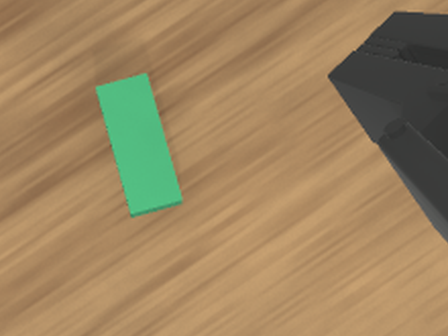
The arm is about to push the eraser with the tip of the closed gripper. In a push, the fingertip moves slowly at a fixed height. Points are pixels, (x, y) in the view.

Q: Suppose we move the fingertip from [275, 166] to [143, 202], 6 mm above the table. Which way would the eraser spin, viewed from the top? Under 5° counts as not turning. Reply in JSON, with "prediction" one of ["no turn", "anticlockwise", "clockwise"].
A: {"prediction": "clockwise"}
